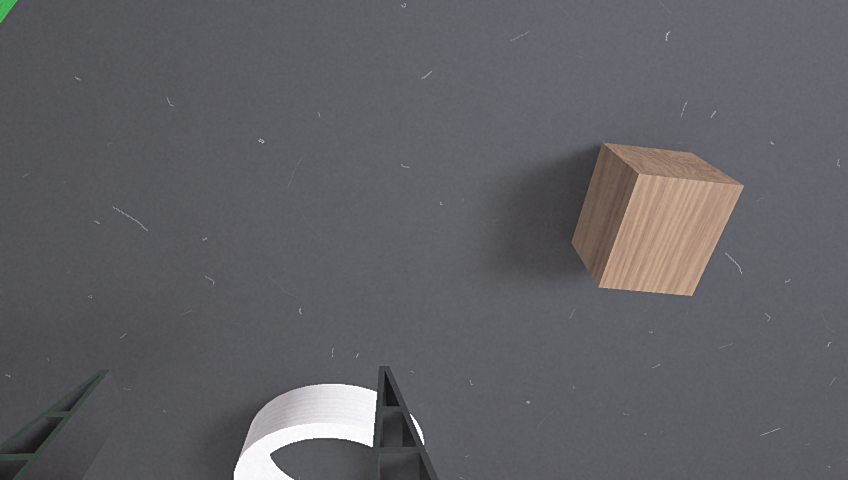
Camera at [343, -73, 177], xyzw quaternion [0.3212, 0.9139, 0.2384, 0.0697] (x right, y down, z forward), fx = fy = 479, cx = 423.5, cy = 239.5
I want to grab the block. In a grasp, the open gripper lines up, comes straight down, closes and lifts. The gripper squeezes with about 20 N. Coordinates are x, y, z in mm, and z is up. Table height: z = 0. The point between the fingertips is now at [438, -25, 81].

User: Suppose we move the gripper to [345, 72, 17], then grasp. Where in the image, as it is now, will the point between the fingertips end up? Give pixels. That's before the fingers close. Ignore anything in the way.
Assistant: [628, 296]

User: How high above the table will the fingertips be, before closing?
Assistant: 17 mm

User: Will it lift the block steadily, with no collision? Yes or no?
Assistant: No
